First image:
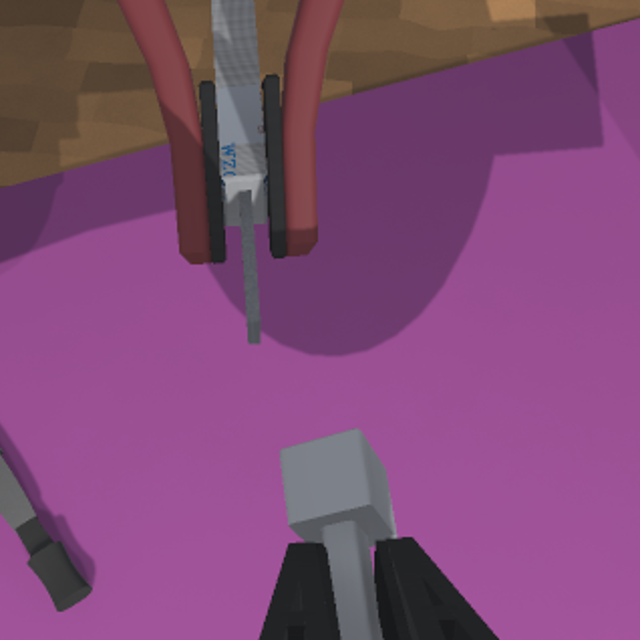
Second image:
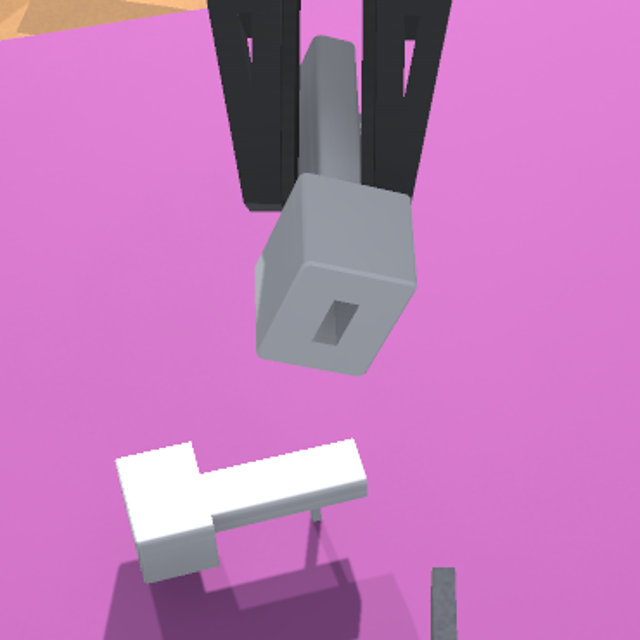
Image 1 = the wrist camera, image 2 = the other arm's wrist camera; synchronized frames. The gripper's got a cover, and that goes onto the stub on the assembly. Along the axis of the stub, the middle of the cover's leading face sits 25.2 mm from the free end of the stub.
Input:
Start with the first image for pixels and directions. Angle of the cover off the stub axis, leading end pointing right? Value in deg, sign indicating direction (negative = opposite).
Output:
-3
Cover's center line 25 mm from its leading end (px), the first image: (359, 632)
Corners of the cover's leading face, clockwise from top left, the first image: (277, 448), (358, 425), (387, 469), (312, 488)
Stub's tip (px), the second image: (442, 584)
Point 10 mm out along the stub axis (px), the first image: (258, 389)
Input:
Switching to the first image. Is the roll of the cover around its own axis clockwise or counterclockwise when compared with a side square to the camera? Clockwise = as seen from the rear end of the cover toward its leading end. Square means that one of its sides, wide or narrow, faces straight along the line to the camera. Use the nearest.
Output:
Counterclockwise
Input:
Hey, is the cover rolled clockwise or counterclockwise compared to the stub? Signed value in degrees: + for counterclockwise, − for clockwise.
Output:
20
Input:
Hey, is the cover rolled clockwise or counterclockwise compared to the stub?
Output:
Counterclockwise
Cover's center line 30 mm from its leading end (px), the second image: (324, 94)
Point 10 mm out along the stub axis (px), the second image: (440, 491)
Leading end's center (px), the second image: (335, 323)
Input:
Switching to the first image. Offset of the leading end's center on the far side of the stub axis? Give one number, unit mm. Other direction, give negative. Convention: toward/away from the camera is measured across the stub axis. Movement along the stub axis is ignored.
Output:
-5.3
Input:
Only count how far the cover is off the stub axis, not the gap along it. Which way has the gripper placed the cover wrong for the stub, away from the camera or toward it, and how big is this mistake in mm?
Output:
Toward the camera, 5.3 mm.
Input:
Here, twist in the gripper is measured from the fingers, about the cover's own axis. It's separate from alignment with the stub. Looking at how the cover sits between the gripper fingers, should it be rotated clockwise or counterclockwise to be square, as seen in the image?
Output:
Clockwise
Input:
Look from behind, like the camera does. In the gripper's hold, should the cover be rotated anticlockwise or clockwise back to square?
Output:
It should be rotated clockwise by 20 degrees.
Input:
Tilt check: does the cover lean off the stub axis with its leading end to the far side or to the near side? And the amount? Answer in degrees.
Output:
0°
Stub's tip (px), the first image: (254, 333)
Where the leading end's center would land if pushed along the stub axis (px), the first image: (319, 305)
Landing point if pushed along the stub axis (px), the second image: (332, 551)
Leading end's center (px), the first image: (334, 459)
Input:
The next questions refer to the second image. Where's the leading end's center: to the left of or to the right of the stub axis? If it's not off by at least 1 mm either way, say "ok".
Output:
Left
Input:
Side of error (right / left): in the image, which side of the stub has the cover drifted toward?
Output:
Left
